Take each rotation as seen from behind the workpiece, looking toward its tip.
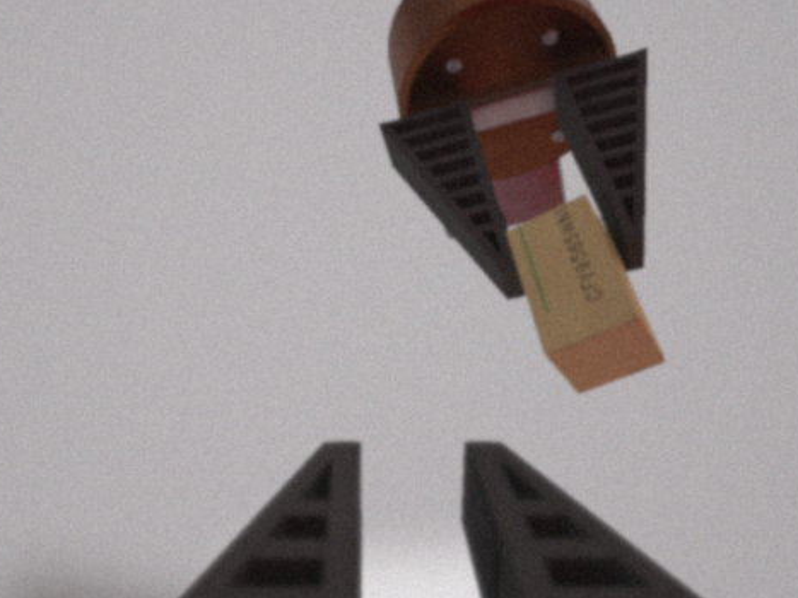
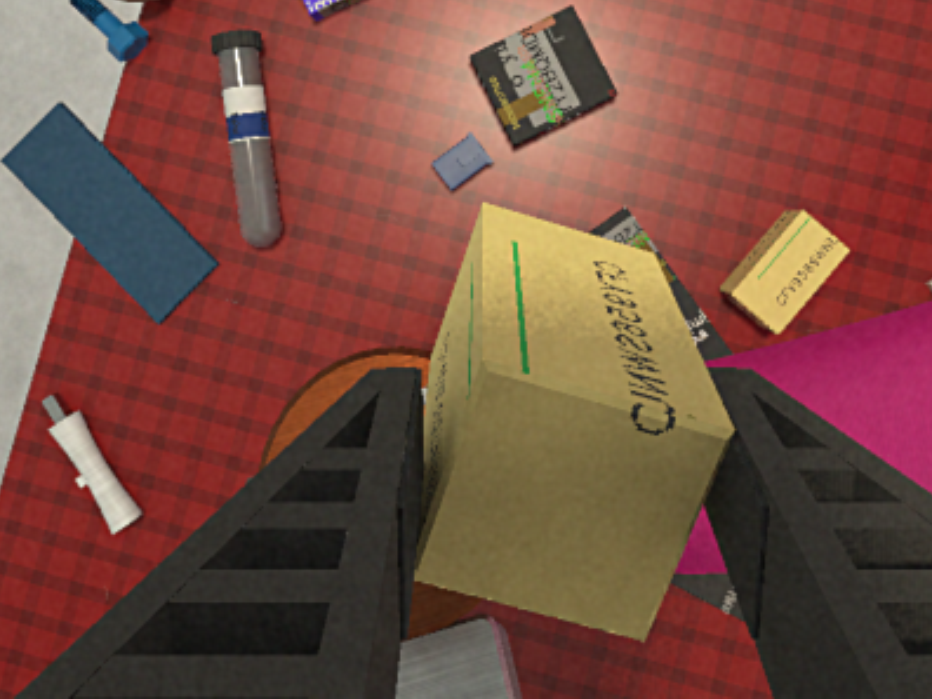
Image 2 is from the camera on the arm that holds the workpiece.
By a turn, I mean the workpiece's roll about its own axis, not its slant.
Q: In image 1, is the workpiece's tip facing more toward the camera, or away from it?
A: Toward

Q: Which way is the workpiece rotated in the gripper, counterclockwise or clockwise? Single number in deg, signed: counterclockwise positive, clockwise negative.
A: -18
